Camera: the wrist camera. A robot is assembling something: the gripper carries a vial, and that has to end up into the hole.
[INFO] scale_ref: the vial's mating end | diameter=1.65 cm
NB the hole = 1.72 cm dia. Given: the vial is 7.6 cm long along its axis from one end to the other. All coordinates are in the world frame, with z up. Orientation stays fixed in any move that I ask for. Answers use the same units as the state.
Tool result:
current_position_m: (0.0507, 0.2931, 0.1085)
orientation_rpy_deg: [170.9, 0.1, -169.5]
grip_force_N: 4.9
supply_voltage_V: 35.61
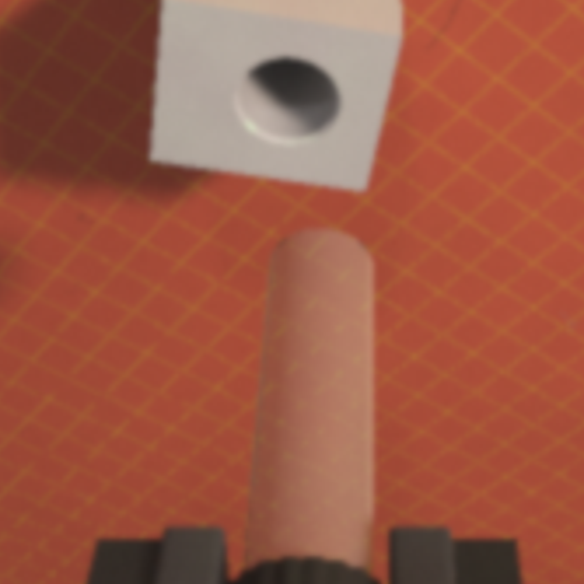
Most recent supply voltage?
35.61 V
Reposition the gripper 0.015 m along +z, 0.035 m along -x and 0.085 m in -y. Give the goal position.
(0.0157, 0.2081, 0.1235)
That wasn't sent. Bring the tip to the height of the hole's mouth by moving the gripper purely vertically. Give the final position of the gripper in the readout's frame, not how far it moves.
(0.0507, 0.2931, 0.0748)
